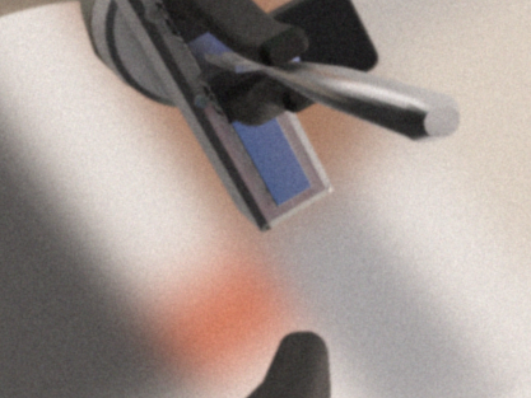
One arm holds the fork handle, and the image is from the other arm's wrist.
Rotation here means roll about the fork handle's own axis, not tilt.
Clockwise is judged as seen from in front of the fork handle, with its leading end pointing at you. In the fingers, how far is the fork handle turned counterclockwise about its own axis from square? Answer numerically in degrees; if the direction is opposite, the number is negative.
-20
